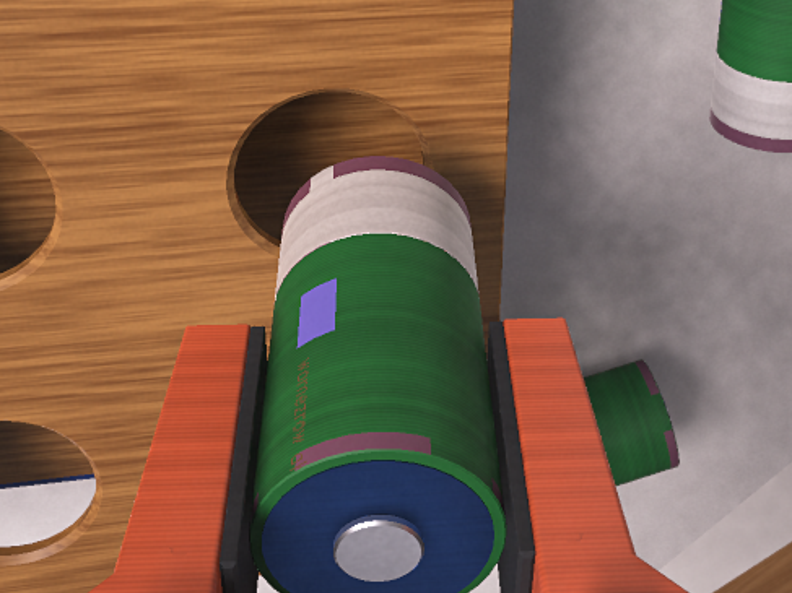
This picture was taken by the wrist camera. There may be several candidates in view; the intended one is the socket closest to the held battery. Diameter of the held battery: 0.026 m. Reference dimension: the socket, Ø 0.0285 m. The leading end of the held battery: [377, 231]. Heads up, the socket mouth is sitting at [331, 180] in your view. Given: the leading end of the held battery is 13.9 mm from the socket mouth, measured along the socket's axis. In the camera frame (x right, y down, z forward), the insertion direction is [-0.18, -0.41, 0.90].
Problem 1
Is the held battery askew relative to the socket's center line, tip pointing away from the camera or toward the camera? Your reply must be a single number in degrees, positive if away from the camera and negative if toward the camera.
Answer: -4

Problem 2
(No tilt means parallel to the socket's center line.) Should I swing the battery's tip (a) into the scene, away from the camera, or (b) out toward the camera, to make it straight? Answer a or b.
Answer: a

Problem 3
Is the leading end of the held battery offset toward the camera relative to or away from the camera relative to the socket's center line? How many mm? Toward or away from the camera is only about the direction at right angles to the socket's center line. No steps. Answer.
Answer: 1 mm away

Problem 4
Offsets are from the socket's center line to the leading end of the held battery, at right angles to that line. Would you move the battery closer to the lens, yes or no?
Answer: Yes

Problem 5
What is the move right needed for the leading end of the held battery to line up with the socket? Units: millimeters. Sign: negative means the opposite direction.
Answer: -5

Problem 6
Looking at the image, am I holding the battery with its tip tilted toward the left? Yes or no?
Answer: No

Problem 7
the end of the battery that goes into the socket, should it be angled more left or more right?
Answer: left

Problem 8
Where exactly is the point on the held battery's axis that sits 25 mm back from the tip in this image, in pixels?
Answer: [377, 362]

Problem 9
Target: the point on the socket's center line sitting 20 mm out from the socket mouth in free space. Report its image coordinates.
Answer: [343, 258]

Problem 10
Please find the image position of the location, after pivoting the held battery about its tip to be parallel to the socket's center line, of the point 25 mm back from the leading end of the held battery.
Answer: [402, 348]

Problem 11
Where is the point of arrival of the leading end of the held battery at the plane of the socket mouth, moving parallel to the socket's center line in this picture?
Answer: [366, 180]

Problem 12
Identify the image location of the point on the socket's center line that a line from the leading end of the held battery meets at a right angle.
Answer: [339, 232]
